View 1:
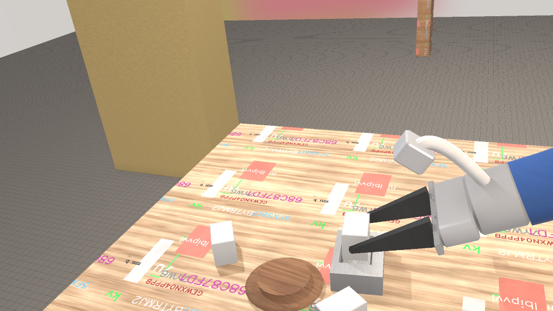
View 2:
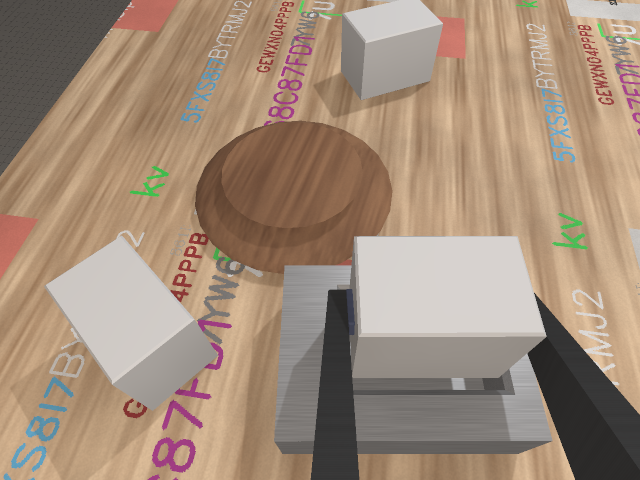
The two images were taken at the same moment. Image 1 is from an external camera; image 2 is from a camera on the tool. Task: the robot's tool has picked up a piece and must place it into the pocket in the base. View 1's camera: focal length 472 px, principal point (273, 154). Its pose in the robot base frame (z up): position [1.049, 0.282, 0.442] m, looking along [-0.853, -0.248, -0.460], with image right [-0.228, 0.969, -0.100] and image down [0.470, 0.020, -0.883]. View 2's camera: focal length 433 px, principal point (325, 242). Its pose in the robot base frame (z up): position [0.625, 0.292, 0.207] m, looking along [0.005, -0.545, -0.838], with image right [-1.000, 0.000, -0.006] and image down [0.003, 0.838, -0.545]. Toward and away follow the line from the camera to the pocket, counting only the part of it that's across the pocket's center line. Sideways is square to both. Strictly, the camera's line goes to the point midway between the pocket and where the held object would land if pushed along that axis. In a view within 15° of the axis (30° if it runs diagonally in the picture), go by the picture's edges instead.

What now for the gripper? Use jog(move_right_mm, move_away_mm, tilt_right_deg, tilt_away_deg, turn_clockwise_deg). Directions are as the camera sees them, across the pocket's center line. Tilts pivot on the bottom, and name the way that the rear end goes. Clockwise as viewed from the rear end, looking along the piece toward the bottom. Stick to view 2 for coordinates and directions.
jog(0.4, -0.1, 0, 0, 0)
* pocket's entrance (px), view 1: (356, 248)
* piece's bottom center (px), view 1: (356, 248)
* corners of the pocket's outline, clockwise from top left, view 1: (344, 235), (372, 236), (369, 263), (340, 261)
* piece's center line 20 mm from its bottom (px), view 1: (356, 234)
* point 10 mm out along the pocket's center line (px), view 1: (356, 242)
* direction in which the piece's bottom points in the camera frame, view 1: [0.10, 0.88, 0.46]
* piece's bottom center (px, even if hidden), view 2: (419, 333)
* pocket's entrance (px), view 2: (419, 335)
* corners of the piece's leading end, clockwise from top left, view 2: (351, 295), (477, 295), (494, 376), (353, 376)
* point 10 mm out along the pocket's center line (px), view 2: (425, 323)
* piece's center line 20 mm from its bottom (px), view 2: (431, 308)
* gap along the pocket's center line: 1 mm
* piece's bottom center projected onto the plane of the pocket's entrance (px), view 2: (418, 335)
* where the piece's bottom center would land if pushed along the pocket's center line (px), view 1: (356, 248)
